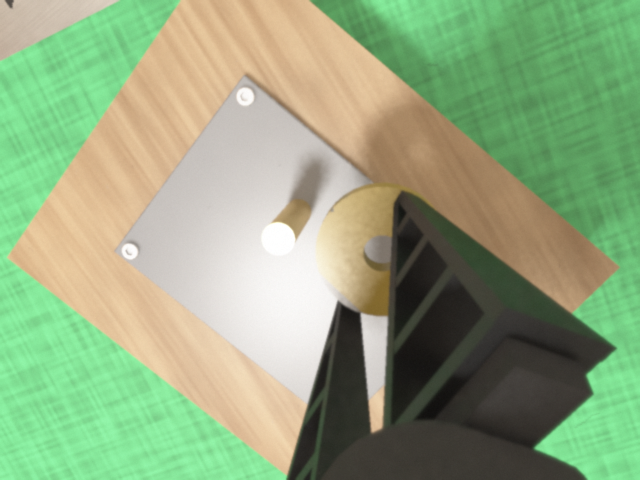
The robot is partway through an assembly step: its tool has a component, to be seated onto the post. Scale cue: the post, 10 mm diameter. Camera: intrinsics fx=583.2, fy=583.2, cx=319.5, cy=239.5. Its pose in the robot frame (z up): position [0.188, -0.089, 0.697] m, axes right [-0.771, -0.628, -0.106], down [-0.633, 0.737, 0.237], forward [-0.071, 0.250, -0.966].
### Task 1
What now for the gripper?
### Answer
Move the component 31.6 mm left. Then guide it straight on.
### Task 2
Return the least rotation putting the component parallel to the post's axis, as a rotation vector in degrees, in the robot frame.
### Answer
[0, 0, 0]
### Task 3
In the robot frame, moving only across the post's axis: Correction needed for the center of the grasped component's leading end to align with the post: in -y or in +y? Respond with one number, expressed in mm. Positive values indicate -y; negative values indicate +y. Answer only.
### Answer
-20.2
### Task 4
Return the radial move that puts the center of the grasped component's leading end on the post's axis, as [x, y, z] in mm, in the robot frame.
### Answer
[24.3, 20.2, 0.0]
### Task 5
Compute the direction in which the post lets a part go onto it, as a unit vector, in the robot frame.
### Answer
[0.00, 0.00, -1.00]
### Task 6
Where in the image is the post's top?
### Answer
[278, 239]
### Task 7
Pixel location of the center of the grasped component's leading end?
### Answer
[382, 246]
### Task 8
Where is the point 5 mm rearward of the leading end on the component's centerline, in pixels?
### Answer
[382, 250]
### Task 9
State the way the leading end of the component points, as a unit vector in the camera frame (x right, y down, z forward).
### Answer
[0.10, -0.24, 0.96]
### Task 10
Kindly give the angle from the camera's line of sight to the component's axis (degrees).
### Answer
15
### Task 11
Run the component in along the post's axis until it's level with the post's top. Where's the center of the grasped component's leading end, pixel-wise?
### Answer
[382, 240]
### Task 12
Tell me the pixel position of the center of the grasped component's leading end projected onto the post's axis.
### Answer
[274, 244]
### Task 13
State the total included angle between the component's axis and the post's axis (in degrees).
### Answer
0
